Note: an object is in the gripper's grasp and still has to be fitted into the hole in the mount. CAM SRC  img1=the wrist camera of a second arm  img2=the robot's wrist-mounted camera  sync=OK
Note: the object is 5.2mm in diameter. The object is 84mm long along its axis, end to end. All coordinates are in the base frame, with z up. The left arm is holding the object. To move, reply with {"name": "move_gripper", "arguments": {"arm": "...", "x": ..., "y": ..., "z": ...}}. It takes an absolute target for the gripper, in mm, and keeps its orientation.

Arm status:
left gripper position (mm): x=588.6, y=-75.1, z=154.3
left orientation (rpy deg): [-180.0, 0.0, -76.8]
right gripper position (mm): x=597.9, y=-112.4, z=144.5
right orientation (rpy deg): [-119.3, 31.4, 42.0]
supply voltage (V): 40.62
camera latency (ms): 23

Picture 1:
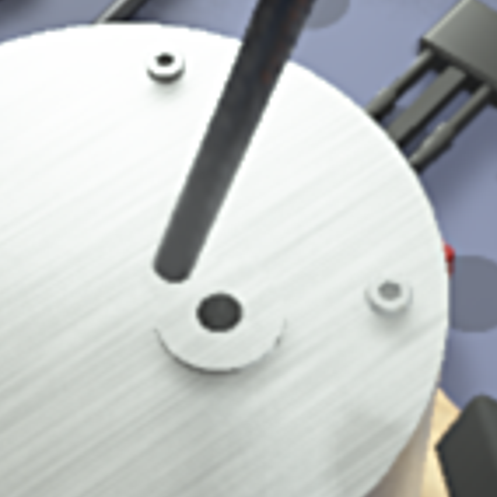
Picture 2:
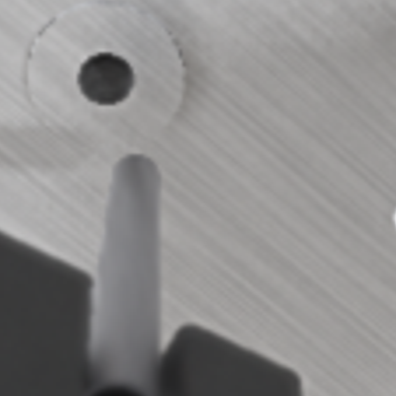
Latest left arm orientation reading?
[-180.0, 0.0, -76.8]
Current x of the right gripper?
597.9
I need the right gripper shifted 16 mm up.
{"name": "move_gripper", "arguments": {"arm": "right", "x": 597.9, "y": -112.4, "z": 160.5}}
